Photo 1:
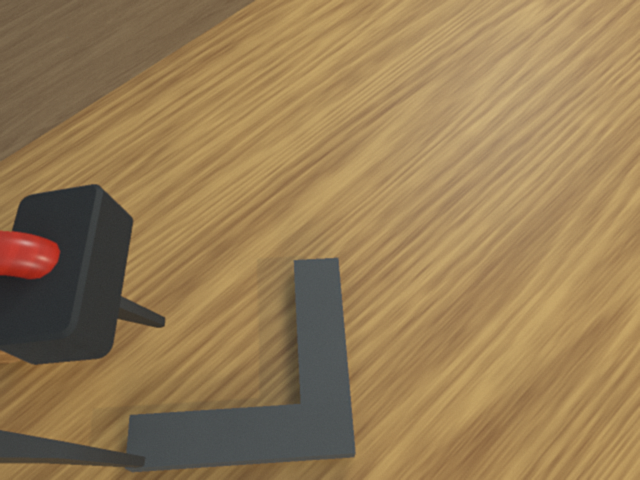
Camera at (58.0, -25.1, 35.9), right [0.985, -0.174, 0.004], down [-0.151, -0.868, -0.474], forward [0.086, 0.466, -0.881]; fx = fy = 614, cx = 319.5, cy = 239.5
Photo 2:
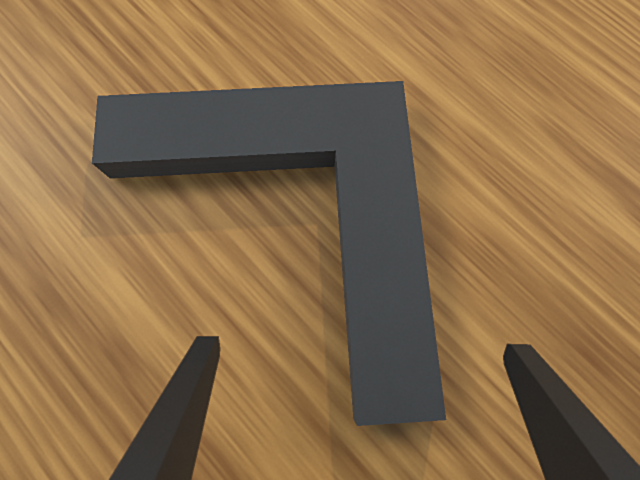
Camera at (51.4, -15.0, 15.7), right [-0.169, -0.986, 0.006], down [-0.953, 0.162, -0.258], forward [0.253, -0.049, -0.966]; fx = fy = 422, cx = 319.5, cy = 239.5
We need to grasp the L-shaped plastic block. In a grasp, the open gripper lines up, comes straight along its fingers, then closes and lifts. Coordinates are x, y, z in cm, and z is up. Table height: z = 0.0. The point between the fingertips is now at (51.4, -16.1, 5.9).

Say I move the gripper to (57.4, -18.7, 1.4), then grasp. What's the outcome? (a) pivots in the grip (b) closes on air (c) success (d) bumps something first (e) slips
c

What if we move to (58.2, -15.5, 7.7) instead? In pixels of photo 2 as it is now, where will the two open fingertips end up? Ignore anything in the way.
(143, 37) and (430, 44)

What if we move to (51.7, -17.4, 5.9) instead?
(275, 321) and (556, 328)

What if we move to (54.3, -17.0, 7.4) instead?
(234, 191) and (541, 199)

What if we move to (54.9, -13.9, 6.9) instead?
(95, 200) and (384, 207)

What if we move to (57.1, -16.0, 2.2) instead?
(225, 177) and (410, 181)

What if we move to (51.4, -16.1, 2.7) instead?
(244, 345) and (458, 350)

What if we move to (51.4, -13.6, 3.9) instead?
(144, 361) and (383, 367)
